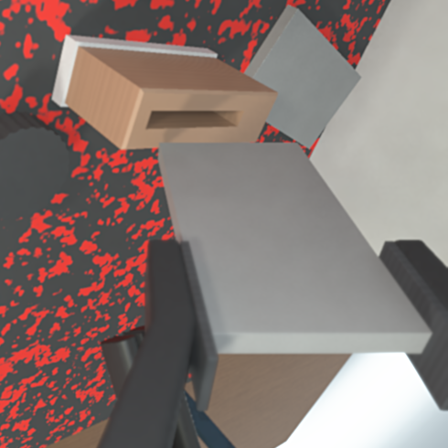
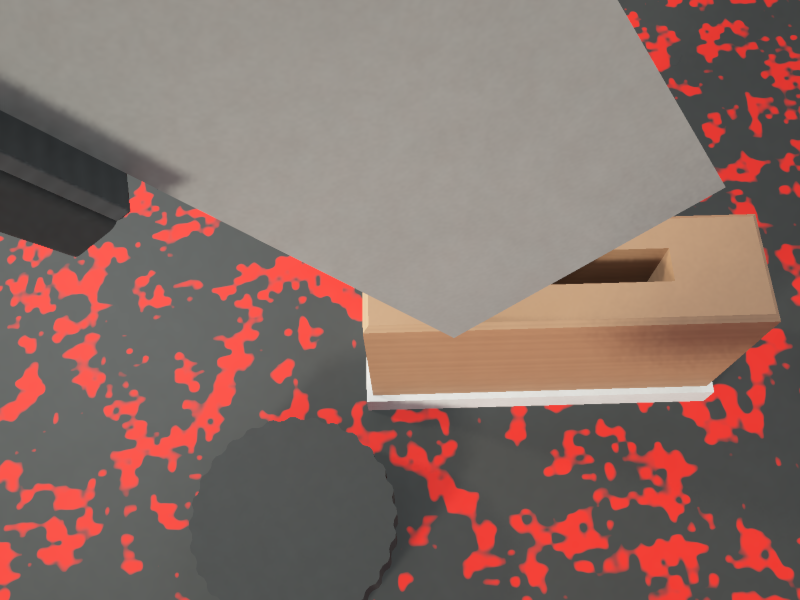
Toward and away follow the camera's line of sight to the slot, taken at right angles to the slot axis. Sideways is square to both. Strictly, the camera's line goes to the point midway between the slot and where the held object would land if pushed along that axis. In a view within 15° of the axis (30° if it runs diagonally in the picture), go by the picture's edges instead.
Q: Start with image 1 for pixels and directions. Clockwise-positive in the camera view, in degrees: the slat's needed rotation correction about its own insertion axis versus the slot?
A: 15°
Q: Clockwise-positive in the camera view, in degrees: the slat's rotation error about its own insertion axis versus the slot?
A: -15°
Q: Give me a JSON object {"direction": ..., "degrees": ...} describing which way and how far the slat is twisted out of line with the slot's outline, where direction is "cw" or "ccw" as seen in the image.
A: {"direction": "ccw", "degrees": 15}
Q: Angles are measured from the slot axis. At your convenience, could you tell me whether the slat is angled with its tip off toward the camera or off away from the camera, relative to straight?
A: Away
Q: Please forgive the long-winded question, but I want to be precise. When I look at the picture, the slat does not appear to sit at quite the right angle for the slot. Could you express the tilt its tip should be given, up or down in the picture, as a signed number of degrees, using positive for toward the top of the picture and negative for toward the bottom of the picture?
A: -14°
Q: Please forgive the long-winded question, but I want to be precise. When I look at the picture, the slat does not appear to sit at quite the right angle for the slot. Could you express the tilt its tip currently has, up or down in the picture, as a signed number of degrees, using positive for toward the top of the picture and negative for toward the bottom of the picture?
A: +14°
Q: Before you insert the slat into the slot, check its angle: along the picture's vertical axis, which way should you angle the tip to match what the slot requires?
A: Down
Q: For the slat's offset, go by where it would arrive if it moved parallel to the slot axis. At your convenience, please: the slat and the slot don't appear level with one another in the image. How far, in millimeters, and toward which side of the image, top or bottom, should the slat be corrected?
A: Toward the top, 3.5 mm
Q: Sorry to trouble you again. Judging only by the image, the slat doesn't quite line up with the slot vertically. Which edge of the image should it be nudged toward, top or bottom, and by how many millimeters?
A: Top, 3.5 mm
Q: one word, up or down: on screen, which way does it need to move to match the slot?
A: up
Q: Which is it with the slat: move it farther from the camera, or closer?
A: Move it closer to the camera, 4.9 mm.
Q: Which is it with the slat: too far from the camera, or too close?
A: Too far from the camera, 4.9 mm.
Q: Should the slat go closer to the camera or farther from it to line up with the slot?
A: Closer
